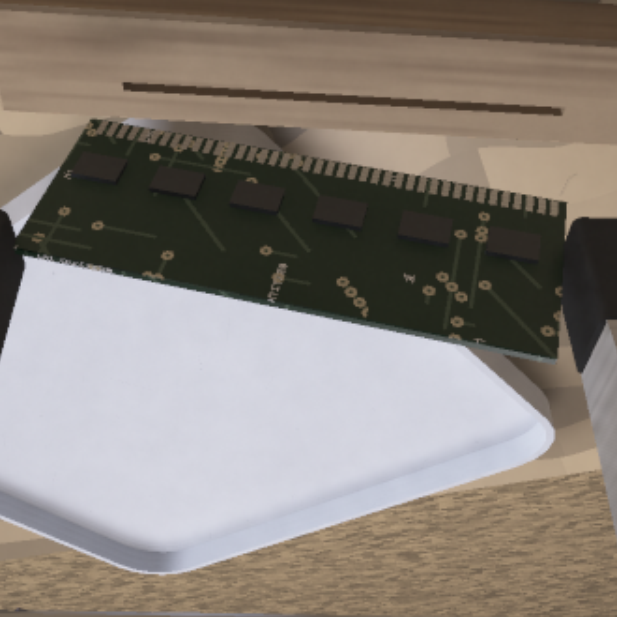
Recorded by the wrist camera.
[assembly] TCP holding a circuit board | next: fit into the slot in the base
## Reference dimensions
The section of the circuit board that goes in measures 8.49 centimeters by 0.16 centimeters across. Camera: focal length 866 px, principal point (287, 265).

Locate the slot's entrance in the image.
(345, 99)
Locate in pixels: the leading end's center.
(318, 161)
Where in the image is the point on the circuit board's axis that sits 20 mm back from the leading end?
(291, 242)
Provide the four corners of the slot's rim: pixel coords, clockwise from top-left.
(131, 82), (557, 107), (554, 115), (131, 91)
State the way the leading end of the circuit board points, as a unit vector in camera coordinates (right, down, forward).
[0.25, -0.73, 0.64]
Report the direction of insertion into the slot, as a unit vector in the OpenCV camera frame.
[0.01, -0.76, 0.65]
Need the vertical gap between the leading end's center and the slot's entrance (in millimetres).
20.3
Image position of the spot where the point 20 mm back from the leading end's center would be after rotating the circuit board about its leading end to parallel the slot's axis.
(320, 246)
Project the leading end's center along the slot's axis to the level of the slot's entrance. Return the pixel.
(317, 88)
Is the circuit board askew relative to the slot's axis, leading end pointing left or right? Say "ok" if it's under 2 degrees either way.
right
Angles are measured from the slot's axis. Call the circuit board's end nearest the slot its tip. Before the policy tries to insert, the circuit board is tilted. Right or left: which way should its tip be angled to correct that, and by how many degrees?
Left, 13.5 degrees
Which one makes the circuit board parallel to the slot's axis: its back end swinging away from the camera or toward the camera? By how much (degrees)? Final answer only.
1.7 degrees away
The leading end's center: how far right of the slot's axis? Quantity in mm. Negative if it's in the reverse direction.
-5.3
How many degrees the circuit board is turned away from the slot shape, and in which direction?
3.2° counterclockwise
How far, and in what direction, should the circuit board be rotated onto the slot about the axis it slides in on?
3.2 degrees clockwise
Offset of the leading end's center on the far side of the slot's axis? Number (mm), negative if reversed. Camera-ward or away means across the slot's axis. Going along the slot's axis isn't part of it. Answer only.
-3.0
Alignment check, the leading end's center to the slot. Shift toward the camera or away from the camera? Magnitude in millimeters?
3.0 mm away
